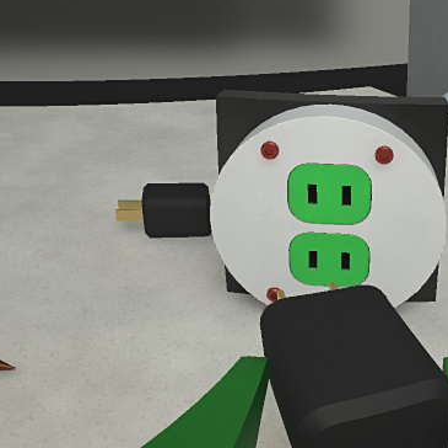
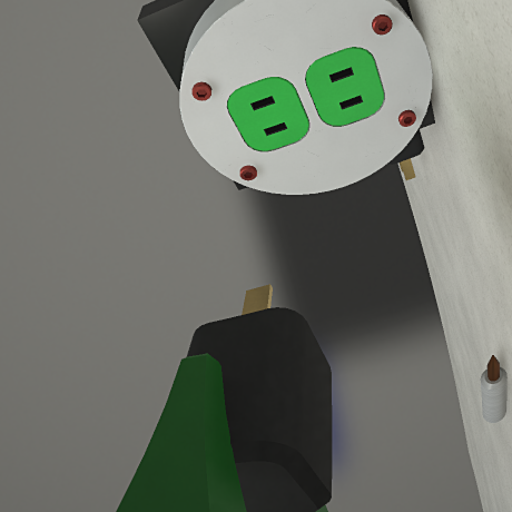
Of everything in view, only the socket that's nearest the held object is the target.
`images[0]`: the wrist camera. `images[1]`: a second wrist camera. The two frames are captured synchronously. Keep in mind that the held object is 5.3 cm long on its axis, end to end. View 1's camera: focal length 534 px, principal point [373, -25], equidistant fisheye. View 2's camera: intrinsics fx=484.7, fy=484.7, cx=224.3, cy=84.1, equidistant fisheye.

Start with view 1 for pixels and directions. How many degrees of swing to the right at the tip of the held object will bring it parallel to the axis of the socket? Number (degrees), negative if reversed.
19
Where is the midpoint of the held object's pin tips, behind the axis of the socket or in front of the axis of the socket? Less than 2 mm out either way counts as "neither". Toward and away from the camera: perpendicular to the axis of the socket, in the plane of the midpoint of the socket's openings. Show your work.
View 1: tip at [306, 295], socket at [329, 195]
View 2: tip at [269, 306], socket at [269, 116]
Let g be the gap along the axis, d the offset away from view 1's camera, and s the offset to the right in view 1
s ≈ -1.1 mm
In view 1 it looks 26.2 mm out along the axis: 0.41 g + 0.91 d + 0.01 s = 26.2
In view 2 it looks 47.1 mm out along the axis: 0.61 g - 0.08 d - 0.79 s = 47.1
Solving: g = 75.1 mm, d = -5.0 mm
So: In front
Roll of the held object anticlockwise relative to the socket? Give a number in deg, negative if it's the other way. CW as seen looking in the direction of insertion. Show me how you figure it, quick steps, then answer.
Across its tip, its midline runs from [277, 299] to [334, 291]
Matched to the socket, that would run from [277, 298] to [334, 292]
So it's rolled about 2° anticlockwise
So: 2
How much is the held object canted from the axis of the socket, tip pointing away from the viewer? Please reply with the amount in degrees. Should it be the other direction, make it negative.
4
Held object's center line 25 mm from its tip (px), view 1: [336, 357]
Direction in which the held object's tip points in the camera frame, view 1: [-0.34, 0.00, 0.94]
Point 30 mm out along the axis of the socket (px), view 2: [276, 174]
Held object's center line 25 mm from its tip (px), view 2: [259, 382]
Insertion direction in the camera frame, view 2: [0.00, -0.55, 0.84]
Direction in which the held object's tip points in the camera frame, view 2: [0.15, -0.26, 0.95]
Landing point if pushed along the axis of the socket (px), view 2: [256, 121]
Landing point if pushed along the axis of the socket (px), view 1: [328, 182]
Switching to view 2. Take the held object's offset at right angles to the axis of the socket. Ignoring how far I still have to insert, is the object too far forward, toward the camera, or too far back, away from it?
It's too far back.
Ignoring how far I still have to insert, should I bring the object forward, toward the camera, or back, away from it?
I should bring it forward.
